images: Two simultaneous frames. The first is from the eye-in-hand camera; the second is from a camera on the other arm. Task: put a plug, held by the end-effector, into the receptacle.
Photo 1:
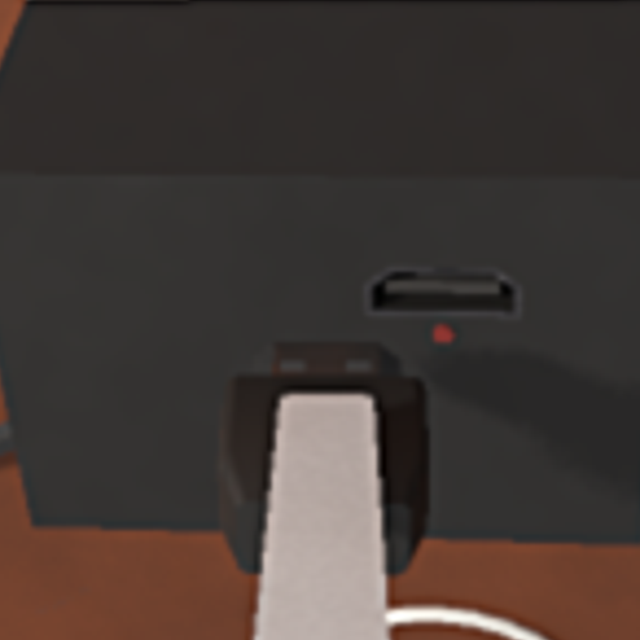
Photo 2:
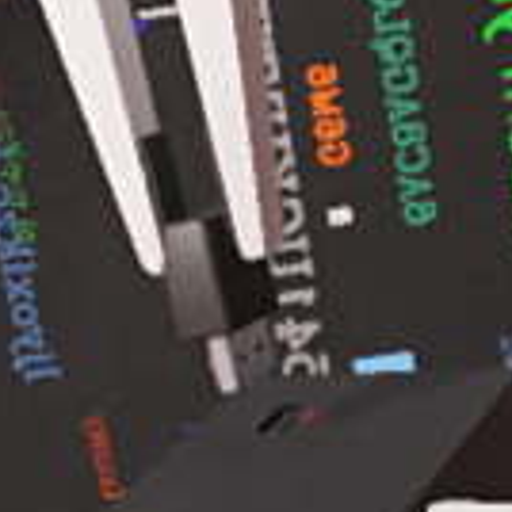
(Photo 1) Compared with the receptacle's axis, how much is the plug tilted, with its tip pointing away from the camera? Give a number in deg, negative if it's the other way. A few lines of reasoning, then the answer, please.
If it were straight, the plug would be seen about 41° from end-on
It's seen about 34° from end-on
Its back end leans 41 - 34 = 7° closer to the camera, so its tip points farther from the camera
=> +7
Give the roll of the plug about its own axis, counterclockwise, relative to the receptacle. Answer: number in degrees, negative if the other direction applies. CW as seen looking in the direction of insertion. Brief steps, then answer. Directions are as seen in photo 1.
Across its tip, its midline runs from [252, 360] to [399, 361]
Matched to the receptacle, that would run from [252, 363] to [399, 358]
So it's rolled about 3° clockwise
=> -3
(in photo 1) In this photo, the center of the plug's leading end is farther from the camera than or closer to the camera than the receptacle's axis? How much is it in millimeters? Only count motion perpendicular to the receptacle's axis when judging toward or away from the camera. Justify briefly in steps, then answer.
Photo 1: tip at [326, 360], receptacle at [442, 292]
Photo 2: tip at [245, 381], receptacle at [279, 418]
Let g be the gap along the axis, d the offset away from photo 1's camera, and s the offset to the right in photo 1
s ≈ -10.5 mm
In photo 1 it looks 7.3 mm out along the axis: 0.62 g + 0.78 d + 0.04 s = 7.3
In photo 2 it looks 6.7 mm out along the axis: 0.95 g - 0.17 d + 0.27 s = 6.7
Solving: g = 10.3 mm, d = 1.7 mm
=> farther, 1.7 mm
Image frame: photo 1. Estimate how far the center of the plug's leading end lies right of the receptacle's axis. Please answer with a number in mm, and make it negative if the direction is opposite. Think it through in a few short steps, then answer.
Tip at [326, 360], receptacle at [442, 292]
Gap along the axis ≈ 10.4 mm
Pushed straight in, it lands at [335, 292]
Its miss has a component of 106.6 px left
Scale that way ≈ 10.14 px/mm
Offset = 106.6 / 10.14 = 10.5 mm
=> -10.5
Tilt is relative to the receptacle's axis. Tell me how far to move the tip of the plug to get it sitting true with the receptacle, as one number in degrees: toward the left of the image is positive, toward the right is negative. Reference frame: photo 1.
-4°
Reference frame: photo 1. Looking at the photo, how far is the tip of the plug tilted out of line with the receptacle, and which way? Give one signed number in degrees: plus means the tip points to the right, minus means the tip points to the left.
-4°
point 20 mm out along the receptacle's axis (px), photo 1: [432, 429]
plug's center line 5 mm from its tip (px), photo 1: [325, 391]
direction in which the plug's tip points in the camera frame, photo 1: [0.03, -0.58, 0.82]
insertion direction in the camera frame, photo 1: [0.11, -0.66, 0.74]
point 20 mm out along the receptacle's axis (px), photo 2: [258, 300]
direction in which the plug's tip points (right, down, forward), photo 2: [0.22, 0.94, 0.26]
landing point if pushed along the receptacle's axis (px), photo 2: [256, 442]
